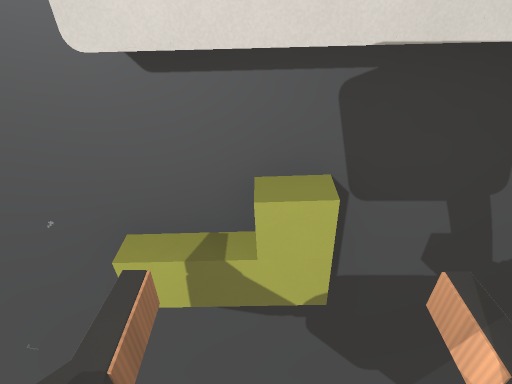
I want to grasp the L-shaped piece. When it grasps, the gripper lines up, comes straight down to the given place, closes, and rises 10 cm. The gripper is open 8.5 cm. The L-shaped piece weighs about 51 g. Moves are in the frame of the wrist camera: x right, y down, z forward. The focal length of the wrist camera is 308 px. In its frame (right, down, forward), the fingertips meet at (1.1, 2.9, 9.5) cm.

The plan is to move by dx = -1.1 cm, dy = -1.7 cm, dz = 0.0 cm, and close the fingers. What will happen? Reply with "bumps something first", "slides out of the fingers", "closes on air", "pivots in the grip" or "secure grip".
closes on air
